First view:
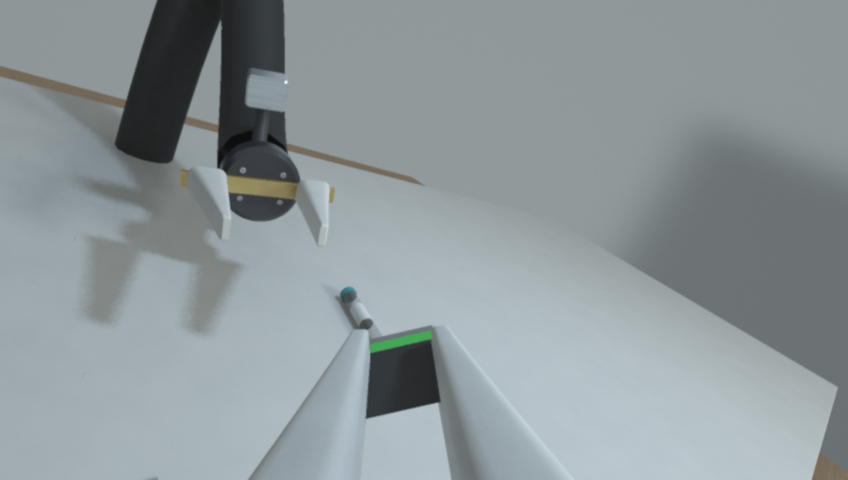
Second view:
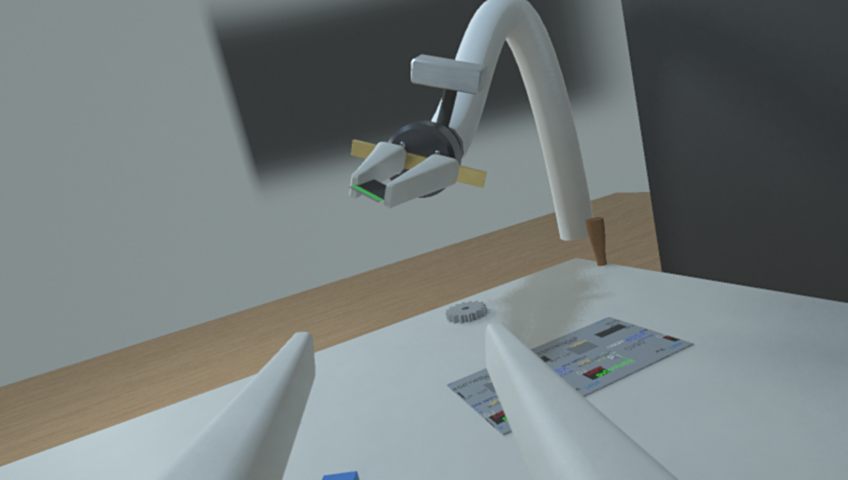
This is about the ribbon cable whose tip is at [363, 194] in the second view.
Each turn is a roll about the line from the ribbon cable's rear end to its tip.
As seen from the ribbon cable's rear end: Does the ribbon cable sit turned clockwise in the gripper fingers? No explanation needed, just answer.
No
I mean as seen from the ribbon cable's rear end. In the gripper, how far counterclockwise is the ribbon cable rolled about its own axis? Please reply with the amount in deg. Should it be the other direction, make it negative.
+12
